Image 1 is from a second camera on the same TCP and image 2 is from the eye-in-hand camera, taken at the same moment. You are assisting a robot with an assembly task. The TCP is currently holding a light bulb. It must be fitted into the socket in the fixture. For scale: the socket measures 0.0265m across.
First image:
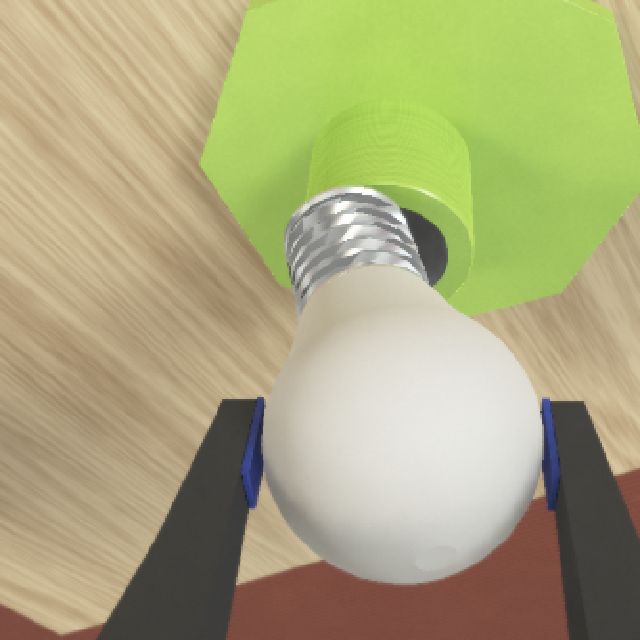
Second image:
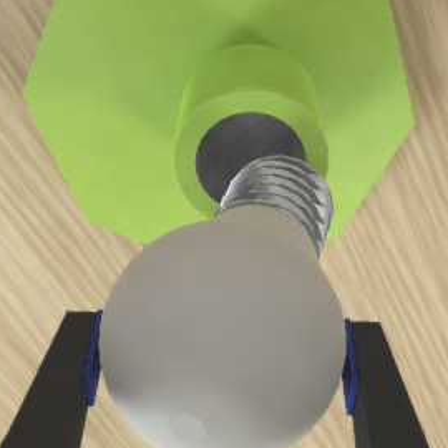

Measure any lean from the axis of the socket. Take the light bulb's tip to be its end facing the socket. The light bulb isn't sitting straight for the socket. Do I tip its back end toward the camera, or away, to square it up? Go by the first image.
Away
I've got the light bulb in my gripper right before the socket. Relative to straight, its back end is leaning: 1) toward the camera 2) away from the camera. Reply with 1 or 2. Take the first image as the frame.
1
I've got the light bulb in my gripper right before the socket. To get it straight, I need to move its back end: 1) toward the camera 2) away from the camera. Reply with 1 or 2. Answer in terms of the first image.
2
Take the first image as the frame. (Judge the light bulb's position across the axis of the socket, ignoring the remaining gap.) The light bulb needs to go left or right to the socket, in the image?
Right
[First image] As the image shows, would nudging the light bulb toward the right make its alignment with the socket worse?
No
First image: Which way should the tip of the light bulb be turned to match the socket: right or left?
Right
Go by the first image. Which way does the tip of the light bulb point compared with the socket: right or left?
Left
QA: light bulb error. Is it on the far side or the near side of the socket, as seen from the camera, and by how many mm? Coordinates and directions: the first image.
Near side, 7.1 mm
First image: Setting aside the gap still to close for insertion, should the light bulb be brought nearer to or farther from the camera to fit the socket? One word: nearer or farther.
farther
